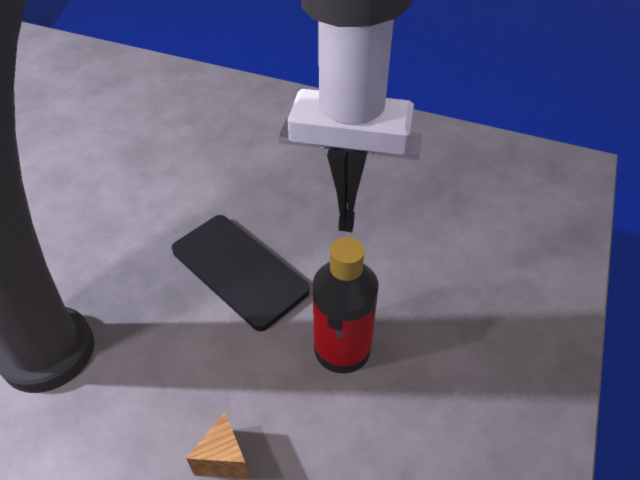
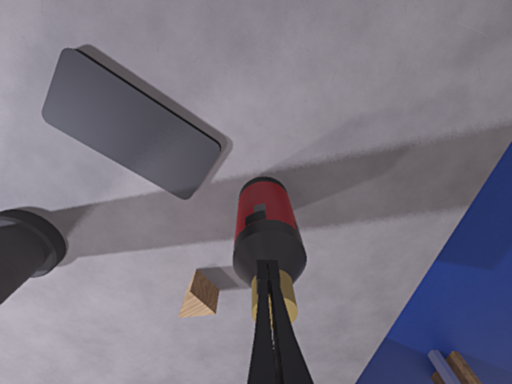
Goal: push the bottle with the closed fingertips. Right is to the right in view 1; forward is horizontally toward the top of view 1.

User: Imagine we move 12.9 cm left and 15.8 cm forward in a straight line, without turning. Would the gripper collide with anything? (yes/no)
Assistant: no
